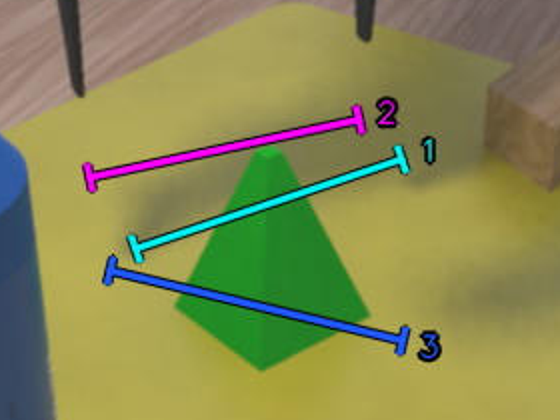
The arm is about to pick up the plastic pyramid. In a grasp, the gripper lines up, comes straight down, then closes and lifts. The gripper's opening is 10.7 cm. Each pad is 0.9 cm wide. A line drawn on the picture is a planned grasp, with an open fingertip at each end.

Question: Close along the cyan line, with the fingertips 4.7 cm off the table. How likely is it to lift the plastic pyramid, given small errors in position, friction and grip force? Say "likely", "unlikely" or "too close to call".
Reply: likely
